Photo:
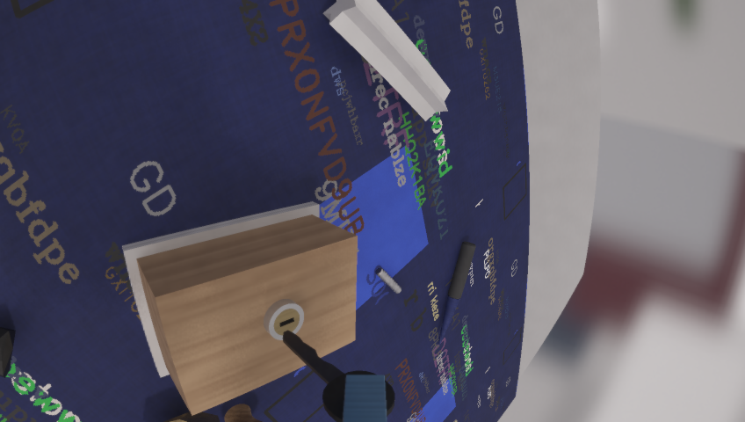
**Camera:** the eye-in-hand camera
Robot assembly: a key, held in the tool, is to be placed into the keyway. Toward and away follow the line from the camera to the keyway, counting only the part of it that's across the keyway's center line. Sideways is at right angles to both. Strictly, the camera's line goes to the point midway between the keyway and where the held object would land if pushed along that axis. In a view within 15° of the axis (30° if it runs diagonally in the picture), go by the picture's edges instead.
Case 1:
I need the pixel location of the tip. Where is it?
(286, 332)
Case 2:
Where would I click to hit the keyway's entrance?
(286, 322)
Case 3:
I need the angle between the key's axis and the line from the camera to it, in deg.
45°
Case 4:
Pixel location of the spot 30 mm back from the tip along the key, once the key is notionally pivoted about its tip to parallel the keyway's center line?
(335, 376)
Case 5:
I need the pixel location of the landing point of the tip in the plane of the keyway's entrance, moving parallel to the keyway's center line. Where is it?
(273, 321)
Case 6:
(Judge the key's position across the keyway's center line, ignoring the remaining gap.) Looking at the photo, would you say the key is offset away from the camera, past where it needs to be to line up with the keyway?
No
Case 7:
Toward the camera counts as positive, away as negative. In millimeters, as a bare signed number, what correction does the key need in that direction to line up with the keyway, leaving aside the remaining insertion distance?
-5.7
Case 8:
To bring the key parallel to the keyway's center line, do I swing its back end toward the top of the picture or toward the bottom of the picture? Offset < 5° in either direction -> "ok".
ok
